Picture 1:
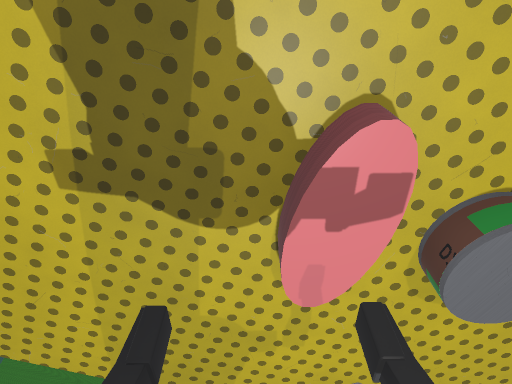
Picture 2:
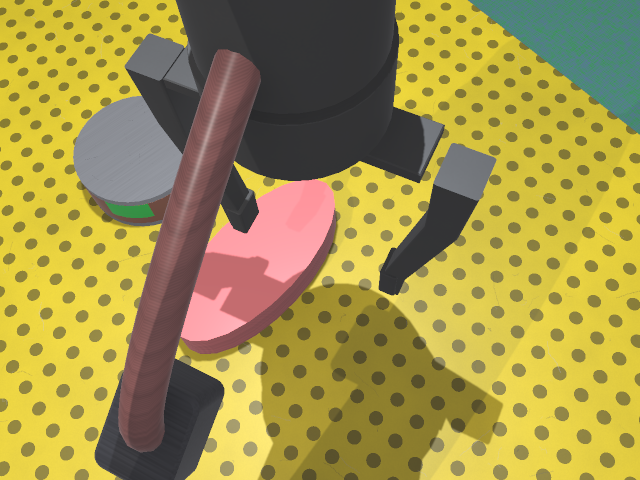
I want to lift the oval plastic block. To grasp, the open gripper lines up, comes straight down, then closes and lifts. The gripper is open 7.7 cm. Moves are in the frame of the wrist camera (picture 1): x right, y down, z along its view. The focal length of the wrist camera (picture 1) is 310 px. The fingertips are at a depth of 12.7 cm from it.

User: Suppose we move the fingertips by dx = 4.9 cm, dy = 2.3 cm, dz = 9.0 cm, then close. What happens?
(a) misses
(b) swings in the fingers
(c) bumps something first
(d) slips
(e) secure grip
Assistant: d

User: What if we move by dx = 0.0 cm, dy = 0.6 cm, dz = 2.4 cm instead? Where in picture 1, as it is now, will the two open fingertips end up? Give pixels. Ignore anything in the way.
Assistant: (183, 309) and (341, 306)

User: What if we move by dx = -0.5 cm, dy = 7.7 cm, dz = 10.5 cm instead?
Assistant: (202, 363) and (304, 362)

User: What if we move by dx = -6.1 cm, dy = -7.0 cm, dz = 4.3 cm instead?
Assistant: (80, 157) and (220, 155)

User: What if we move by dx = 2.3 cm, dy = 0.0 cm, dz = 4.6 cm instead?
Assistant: (234, 284) and (372, 281)

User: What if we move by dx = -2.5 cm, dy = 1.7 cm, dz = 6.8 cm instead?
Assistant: (159, 300) and (281, 298)

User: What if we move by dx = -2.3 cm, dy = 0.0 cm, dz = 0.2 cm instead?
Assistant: (117, 315) and (301, 312)

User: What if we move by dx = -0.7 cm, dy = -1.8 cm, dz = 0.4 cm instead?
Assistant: (156, 270) and (337, 267)
